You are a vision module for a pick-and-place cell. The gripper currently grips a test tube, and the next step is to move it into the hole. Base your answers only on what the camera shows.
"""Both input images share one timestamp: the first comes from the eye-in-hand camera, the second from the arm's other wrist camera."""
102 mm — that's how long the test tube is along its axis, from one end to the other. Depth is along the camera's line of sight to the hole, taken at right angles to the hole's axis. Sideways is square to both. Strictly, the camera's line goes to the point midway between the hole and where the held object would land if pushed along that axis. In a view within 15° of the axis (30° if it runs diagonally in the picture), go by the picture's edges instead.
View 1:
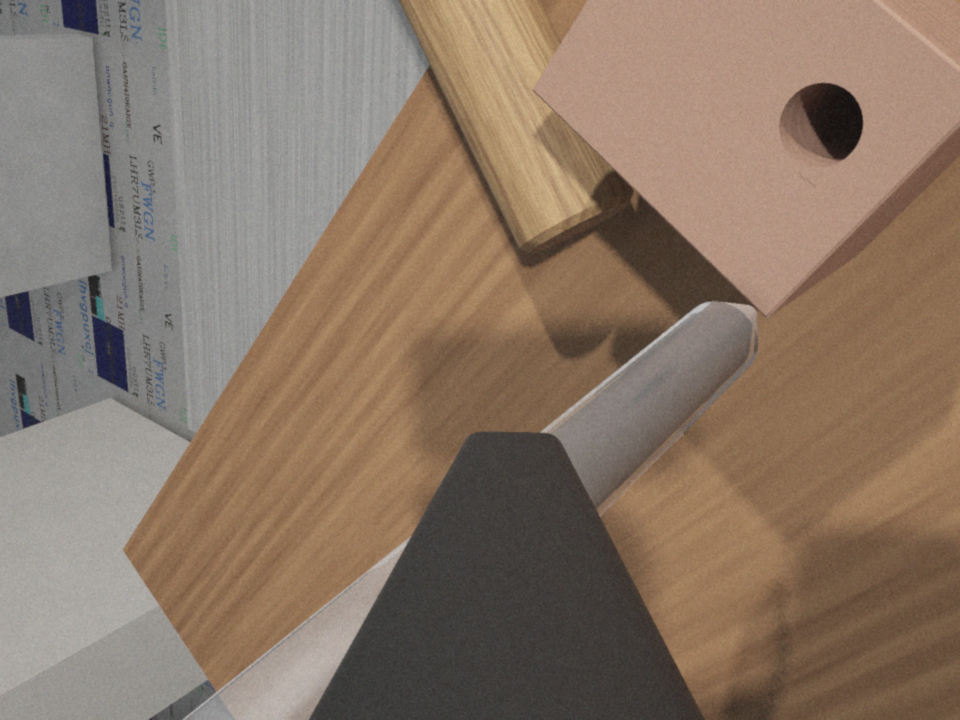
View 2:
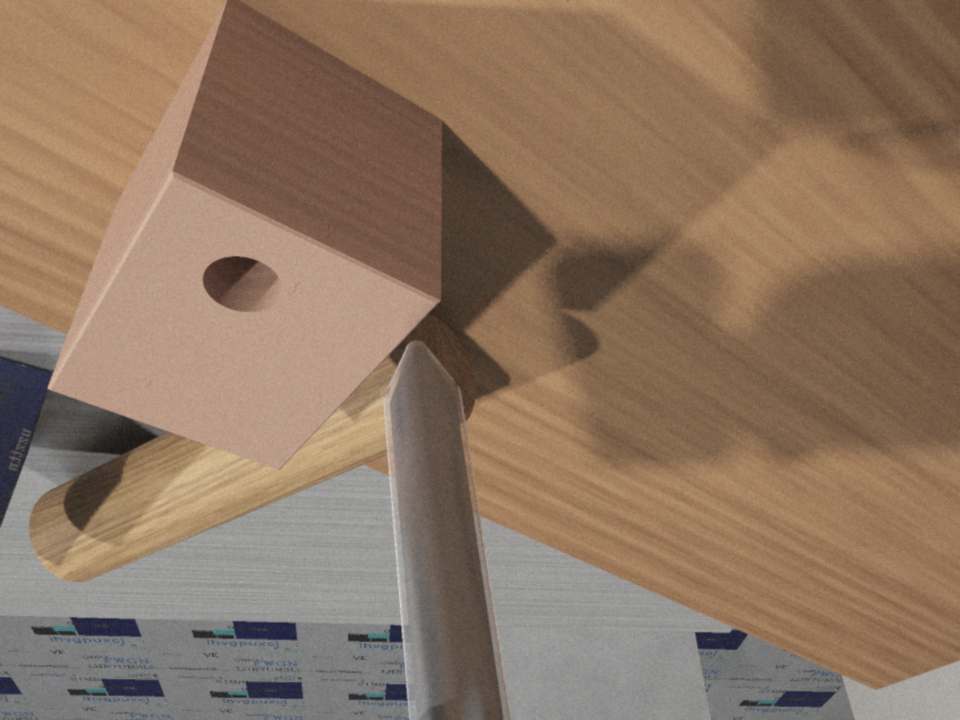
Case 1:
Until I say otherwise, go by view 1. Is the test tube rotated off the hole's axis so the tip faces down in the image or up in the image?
Up

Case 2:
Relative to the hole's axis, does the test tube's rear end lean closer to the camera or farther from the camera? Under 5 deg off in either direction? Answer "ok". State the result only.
ok

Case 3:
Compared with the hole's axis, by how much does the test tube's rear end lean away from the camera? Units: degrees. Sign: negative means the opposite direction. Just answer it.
4

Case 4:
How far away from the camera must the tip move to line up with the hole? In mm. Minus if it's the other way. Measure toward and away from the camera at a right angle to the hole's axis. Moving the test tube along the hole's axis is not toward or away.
-17.3

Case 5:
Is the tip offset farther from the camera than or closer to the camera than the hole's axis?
Farther
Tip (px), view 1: [747, 313]
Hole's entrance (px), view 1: [820, 125]
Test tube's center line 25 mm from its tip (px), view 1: [667, 385]
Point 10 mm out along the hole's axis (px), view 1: [795, 133]
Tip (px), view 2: [416, 346]
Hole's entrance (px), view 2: [242, 285]
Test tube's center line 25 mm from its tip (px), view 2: [433, 494]
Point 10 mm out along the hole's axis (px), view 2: [231, 335]
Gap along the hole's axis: 9.3 mm
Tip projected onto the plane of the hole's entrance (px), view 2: [417, 301]
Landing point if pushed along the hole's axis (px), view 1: [771, 298]

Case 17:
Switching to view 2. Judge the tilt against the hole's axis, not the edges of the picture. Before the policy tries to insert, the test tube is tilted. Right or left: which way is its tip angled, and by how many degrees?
Left, 6 degrees

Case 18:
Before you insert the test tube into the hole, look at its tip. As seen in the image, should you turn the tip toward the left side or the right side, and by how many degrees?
The right side, 6 degrees
